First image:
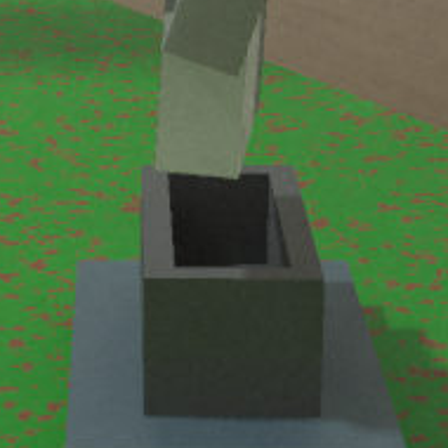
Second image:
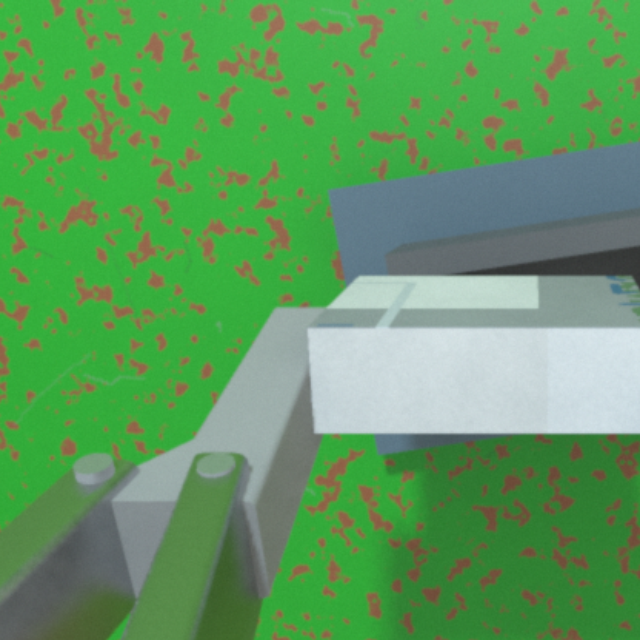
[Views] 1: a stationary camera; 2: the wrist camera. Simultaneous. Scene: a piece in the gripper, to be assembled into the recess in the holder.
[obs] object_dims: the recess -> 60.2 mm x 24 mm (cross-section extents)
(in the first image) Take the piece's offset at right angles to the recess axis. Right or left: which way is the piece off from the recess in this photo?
It's off to the left.
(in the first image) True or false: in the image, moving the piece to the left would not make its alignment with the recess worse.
False
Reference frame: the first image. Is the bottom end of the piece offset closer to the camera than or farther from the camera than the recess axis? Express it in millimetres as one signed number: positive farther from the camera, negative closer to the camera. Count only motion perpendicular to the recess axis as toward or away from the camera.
-14
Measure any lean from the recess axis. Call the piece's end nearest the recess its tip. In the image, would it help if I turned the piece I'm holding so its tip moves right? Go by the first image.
Yes
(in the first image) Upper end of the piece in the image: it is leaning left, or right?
right
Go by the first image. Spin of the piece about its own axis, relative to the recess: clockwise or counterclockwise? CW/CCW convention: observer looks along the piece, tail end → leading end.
clockwise
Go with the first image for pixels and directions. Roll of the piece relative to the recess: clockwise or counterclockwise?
clockwise
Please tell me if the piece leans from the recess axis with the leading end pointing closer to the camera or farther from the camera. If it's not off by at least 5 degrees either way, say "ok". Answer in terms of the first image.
ok
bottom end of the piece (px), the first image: (209, 135)
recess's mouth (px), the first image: (225, 217)
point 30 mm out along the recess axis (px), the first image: (227, 86)
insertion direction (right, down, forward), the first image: [-0.01, 0.97, 0.23]
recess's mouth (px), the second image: (562, 312)
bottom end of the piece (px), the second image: (495, 318)
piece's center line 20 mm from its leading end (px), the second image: (491, 341)
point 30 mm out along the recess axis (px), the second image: (567, 336)
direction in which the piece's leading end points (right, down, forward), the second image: [0.00, -0.25, 0.97]
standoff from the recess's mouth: 23 mm
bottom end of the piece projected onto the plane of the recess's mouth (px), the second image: (499, 302)
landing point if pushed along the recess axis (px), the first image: (208, 238)
